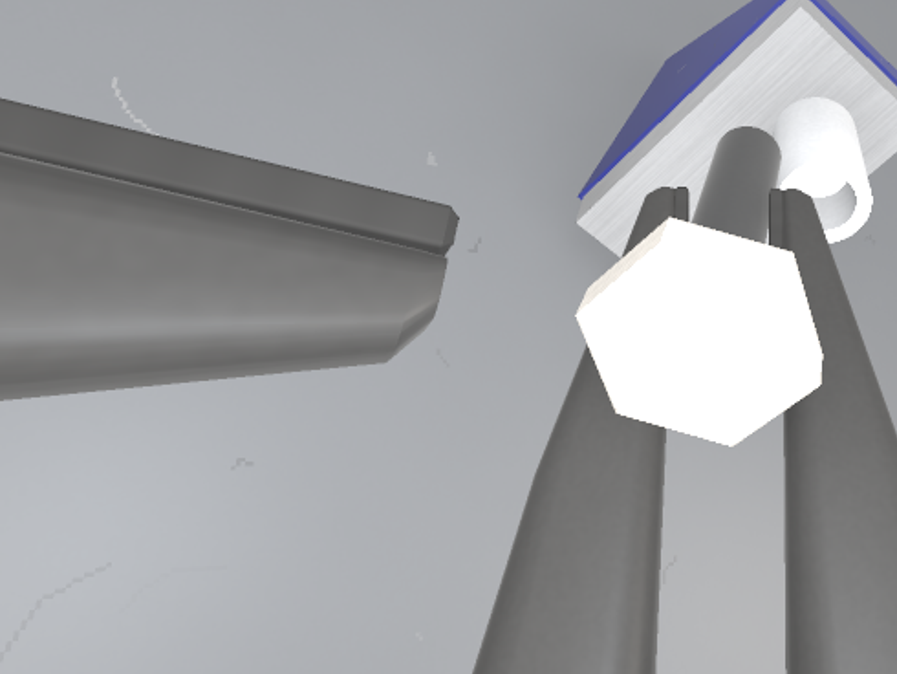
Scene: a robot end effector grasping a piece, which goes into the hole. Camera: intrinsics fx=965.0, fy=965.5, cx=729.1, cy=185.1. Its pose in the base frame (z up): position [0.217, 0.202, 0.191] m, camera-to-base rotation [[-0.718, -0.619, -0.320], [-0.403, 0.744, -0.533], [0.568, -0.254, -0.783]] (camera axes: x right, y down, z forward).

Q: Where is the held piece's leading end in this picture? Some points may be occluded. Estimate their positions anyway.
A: [748, 155]
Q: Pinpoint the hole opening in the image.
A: [824, 202]
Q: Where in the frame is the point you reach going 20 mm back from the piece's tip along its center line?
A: [730, 226]
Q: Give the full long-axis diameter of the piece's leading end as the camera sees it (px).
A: 60
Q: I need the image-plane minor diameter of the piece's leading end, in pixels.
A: 53
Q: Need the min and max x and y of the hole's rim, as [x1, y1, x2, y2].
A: [792, 174, 856, 230]
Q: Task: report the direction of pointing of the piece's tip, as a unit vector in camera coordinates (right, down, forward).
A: [0.13, -0.46, 0.88]
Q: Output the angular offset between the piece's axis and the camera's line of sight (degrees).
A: 26.7
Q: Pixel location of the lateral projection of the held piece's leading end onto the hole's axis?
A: [825, 213]
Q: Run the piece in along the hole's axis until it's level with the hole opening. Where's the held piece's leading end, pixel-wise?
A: [748, 145]
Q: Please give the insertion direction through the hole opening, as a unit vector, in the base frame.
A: [0.00, -0.83, -0.56]
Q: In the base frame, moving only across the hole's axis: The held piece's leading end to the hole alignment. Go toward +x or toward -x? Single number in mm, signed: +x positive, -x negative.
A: -14.6
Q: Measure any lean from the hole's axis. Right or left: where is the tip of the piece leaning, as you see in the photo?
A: right
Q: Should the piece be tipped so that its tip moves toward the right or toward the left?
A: Its tip should move toward the left.
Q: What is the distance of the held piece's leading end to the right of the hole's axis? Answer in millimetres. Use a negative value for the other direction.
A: -10.3
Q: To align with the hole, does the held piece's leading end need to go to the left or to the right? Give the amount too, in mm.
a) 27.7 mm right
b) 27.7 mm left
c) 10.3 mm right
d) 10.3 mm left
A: c
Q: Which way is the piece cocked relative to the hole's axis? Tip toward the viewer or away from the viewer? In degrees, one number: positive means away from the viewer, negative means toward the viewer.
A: 1.0
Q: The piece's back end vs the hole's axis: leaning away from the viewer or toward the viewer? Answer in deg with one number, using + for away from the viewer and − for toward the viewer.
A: -1.0
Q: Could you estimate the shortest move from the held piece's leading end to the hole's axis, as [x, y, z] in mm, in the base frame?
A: [-14.6, -0.7, 1.0]
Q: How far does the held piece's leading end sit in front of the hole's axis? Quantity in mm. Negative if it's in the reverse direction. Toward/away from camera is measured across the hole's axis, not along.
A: 10.4
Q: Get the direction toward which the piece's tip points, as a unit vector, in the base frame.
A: [-0.09, -0.86, -0.50]
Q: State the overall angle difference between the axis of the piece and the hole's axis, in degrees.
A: 6.7
